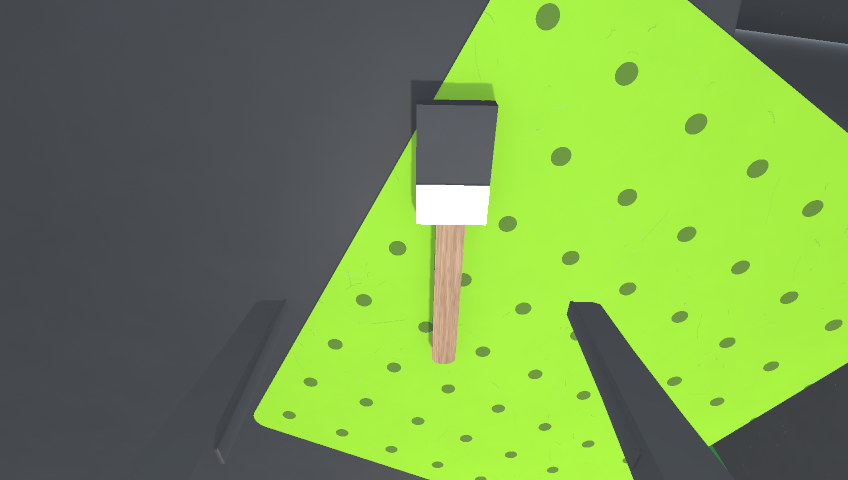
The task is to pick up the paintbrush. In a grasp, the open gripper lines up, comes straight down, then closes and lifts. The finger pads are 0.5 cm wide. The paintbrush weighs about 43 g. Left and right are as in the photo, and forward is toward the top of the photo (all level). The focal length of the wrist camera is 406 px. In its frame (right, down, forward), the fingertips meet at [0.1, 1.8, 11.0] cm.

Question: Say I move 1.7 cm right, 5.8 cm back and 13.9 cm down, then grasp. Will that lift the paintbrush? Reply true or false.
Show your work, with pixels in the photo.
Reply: Open fingertips: [395, 230] and [514, 230]
Their height above the table: 0.5 cm
Way in: clear.
The fingers overlap it by 0.7 cm from their tips.
Width at the pads: 1.7 cm
Once gripped, the pads press on it head-on.
Weight: about 43 g
Center of mass: [449, 229], 0.2 cm horizontally from the middle of where it's gripped
The pads can hold that.
Answer: true
